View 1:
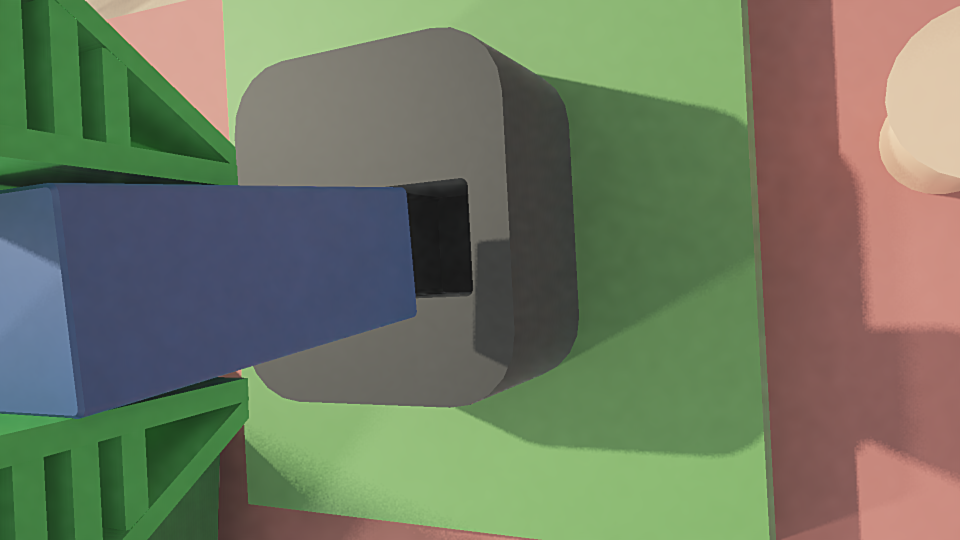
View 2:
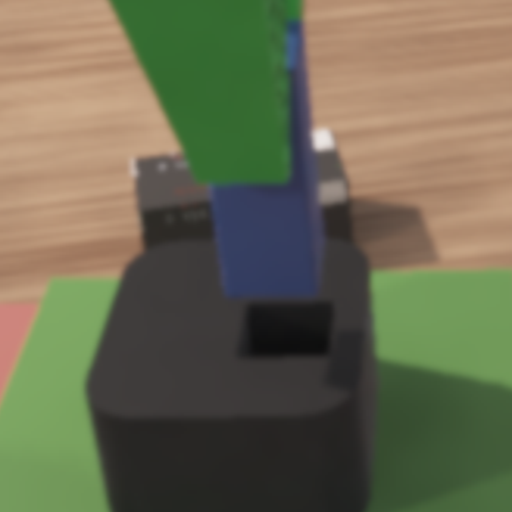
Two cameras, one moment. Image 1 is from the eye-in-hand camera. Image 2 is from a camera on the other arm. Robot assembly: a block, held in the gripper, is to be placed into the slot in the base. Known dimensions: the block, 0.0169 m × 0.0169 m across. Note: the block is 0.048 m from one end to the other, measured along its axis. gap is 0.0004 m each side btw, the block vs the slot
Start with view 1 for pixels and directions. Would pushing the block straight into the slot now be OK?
No. Swing the block's tail end 4° toward the top of the picture, pivoting on its tip. Move the block 0.23 cm toward the top of the picture. Then guide it straight in.
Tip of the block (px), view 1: [358, 255]
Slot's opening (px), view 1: [419, 240]
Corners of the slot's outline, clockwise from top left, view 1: [368, 188], [467, 177], [473, 296], [374, 299]
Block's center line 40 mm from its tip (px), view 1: [87, 292]
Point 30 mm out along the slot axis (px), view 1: [287, 236]
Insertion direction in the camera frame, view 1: [0.44, -0.02, 0.90]
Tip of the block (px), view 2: [276, 268]
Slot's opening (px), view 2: [286, 329]
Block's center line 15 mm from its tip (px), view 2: [268, 203]
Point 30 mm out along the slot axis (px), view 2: [271, 195]
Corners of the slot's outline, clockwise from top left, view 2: [246, 303], [335, 301], [329, 356], [234, 358]
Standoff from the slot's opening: 1.56 cm
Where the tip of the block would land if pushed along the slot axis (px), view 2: [283, 336]
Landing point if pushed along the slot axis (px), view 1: [418, 255]
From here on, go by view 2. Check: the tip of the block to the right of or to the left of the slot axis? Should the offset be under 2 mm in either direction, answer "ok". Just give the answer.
ok
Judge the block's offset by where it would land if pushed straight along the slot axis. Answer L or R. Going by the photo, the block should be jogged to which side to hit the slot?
R
